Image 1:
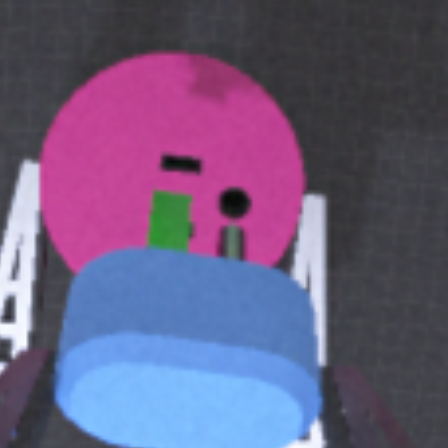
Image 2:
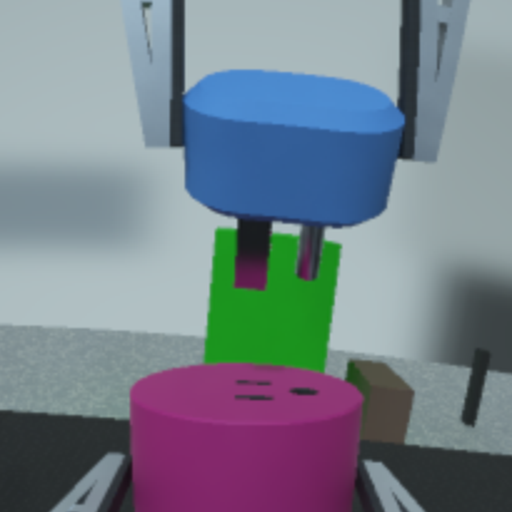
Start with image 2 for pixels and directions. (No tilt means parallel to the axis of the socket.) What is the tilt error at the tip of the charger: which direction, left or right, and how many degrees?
Left, 4°
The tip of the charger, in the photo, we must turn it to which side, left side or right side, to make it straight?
right
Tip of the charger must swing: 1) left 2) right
2
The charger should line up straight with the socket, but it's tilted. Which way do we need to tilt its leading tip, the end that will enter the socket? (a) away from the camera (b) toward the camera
b
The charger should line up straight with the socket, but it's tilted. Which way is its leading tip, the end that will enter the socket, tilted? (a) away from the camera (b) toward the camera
a
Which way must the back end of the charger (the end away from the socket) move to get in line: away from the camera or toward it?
Away from the camera
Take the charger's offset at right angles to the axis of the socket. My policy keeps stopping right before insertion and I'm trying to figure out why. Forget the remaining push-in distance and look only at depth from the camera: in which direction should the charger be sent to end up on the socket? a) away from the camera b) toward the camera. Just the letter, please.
a
